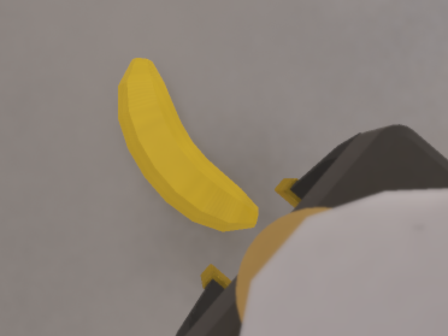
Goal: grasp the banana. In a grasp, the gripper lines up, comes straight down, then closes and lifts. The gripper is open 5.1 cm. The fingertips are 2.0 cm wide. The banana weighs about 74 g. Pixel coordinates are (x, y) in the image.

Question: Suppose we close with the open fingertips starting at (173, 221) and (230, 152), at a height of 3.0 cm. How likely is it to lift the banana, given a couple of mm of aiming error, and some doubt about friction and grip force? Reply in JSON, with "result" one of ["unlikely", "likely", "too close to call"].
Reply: {"result": "too close to call"}
